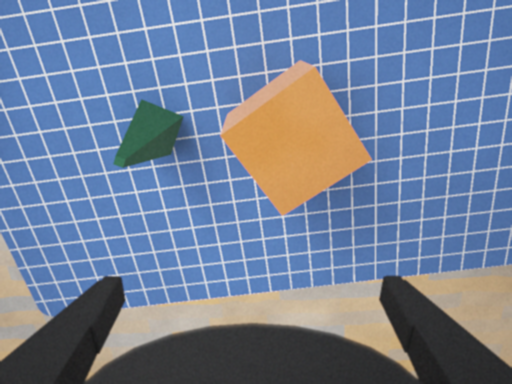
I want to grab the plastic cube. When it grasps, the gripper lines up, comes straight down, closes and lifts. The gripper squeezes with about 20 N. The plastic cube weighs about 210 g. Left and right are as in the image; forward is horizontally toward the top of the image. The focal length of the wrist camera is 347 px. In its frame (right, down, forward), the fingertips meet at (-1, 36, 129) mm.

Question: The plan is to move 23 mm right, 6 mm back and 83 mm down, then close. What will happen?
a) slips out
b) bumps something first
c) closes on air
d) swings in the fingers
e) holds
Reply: c

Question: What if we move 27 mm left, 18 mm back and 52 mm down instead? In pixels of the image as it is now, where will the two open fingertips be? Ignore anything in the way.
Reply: (111, 251) and (291, 251)

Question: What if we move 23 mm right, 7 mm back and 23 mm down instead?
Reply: (197, 265) and (412, 265)
